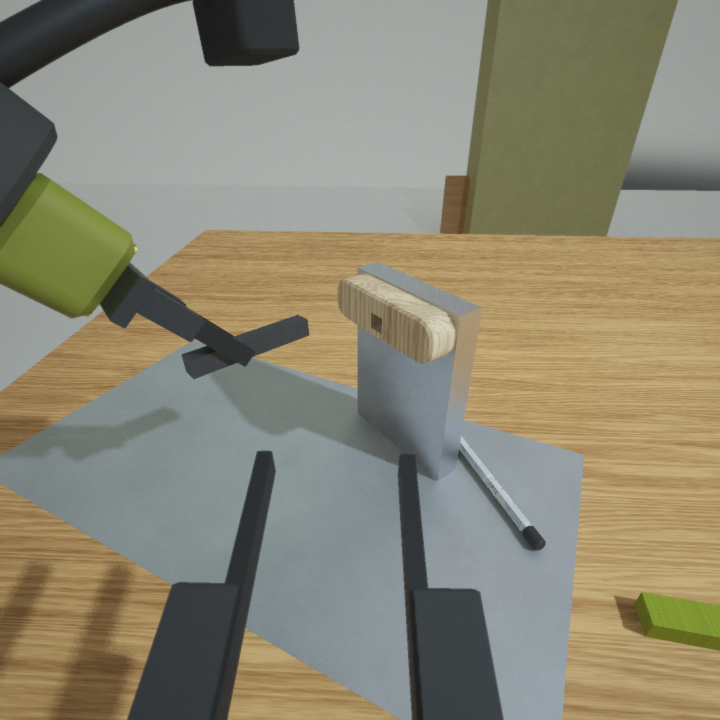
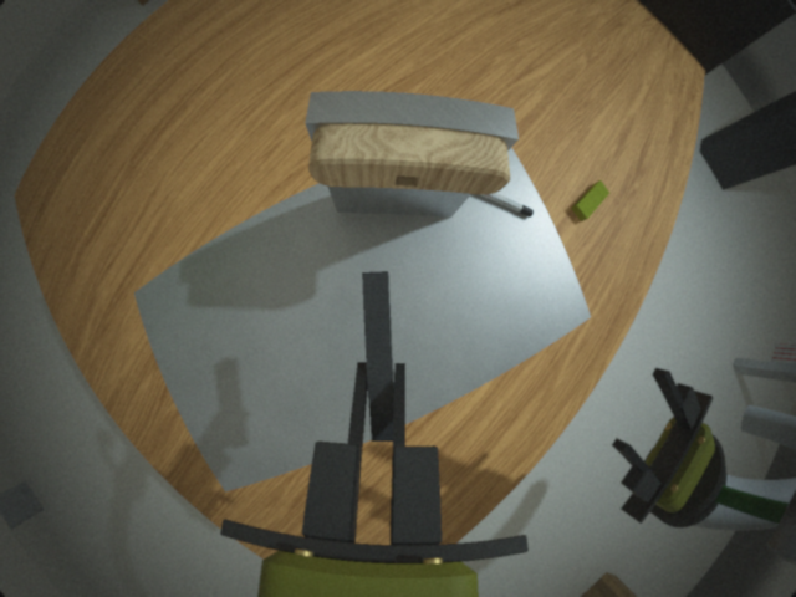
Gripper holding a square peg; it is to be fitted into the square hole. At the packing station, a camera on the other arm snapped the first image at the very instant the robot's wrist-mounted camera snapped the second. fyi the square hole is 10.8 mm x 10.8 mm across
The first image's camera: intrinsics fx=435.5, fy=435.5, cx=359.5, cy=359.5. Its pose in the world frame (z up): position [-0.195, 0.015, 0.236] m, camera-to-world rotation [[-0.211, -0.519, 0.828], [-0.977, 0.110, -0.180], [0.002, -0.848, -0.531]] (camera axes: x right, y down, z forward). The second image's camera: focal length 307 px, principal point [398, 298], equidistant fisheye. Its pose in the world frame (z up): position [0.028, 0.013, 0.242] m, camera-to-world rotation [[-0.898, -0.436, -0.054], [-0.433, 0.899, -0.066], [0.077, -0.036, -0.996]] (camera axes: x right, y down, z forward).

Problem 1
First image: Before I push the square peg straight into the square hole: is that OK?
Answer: Not yet. Swing the square peg's rear end 2° toward the top of the picture and 3° further from the camera, pivoting on its leading end. Turn it 5° clockwise, as seen from its rear end. Move the square peg 13 mm toward the bottom of the picture and 7 mm nearer to the camera. Then guide it straight in.
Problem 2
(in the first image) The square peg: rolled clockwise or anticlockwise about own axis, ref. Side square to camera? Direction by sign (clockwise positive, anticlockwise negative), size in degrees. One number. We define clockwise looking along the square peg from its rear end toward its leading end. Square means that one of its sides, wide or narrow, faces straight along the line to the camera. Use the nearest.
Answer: +27
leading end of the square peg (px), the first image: [303, 324]
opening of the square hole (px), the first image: [376, 323]
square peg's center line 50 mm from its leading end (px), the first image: [224, 353]
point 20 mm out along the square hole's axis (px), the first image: [350, 332]
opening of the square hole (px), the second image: [407, 181]
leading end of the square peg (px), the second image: [375, 273]
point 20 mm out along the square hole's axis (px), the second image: [406, 222]
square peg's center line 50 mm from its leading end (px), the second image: [381, 394]
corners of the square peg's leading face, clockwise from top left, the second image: [362, 272], [388, 271], [388, 274], [364, 275]
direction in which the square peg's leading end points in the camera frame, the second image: [-0.05, -1.00, 0.03]
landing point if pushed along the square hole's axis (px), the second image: [379, 173]
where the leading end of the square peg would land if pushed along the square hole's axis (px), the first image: [363, 305]
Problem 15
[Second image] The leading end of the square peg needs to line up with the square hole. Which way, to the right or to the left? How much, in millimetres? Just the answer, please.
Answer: right, 13 mm
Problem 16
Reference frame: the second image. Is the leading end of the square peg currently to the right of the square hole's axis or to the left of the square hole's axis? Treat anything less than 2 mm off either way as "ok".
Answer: left
